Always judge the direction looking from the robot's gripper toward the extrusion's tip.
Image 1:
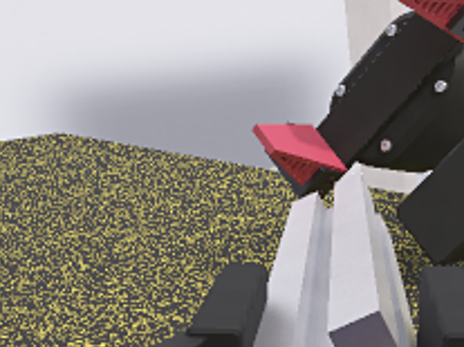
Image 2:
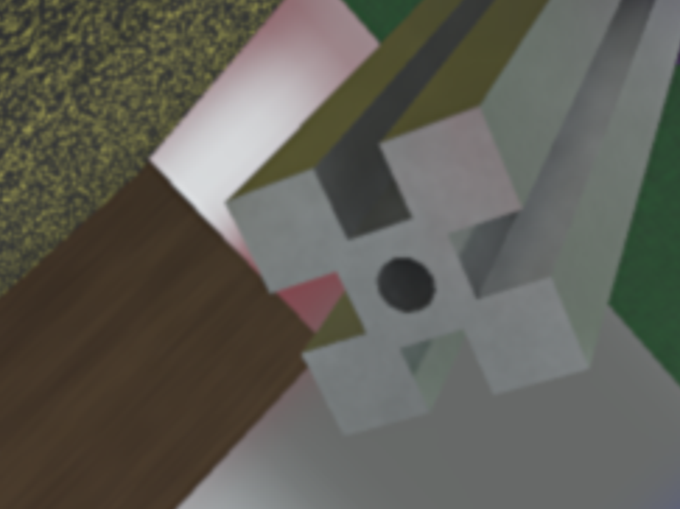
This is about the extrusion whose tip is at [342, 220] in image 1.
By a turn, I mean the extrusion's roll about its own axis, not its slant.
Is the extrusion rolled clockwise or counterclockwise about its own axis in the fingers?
Counterclockwise

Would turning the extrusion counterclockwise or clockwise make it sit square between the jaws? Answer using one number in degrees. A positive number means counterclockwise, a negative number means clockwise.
-26.2
